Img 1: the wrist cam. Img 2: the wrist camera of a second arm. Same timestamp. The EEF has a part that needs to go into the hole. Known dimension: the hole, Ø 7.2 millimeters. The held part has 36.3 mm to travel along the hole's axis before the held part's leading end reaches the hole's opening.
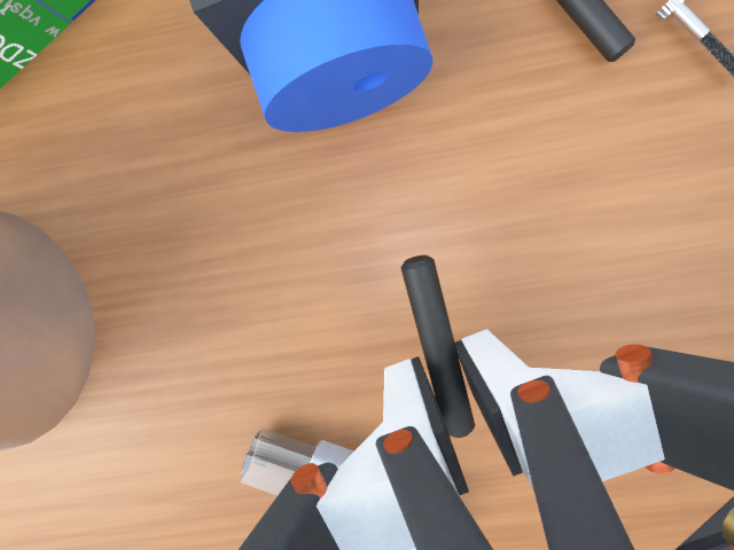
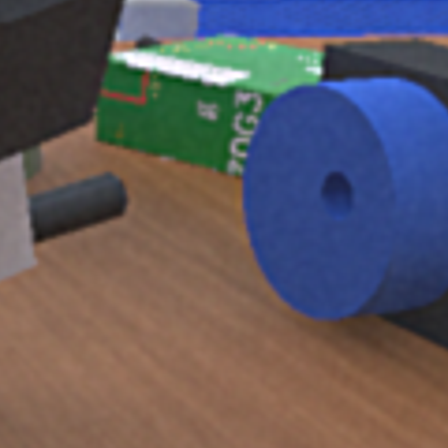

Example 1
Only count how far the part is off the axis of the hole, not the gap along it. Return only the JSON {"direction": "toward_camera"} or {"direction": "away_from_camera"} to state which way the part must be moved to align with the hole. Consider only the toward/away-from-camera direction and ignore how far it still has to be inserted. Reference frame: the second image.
{"direction": "toward_camera"}

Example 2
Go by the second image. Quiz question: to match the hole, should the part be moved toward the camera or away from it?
Toward it

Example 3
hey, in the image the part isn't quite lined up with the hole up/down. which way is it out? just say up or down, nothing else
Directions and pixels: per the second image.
up

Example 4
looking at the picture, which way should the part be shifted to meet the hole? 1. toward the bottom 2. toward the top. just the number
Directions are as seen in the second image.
1

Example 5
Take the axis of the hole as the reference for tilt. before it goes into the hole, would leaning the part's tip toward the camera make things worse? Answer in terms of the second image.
yes

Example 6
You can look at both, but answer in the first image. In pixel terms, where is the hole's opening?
(370, 81)

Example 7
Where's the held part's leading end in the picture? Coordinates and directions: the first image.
(416, 259)

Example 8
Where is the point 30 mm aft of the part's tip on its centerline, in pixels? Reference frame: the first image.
(450, 393)

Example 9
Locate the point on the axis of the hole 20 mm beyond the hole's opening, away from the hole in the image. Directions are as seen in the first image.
(402, 177)

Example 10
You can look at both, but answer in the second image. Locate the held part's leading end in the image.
(119, 192)

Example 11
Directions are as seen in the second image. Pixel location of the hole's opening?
(337, 195)

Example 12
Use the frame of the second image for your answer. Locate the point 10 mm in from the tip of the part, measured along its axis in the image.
(56, 212)

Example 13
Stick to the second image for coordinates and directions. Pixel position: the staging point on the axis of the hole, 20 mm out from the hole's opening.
(225, 206)

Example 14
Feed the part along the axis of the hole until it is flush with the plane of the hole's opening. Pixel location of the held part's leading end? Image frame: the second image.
(327, 173)

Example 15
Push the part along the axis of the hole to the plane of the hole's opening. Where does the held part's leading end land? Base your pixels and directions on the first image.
(356, 81)

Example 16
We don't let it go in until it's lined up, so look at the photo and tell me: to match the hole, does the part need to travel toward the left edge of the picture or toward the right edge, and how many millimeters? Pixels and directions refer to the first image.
Toward the right edge, 2.6 mm

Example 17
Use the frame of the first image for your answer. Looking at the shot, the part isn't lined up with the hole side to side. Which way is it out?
Left
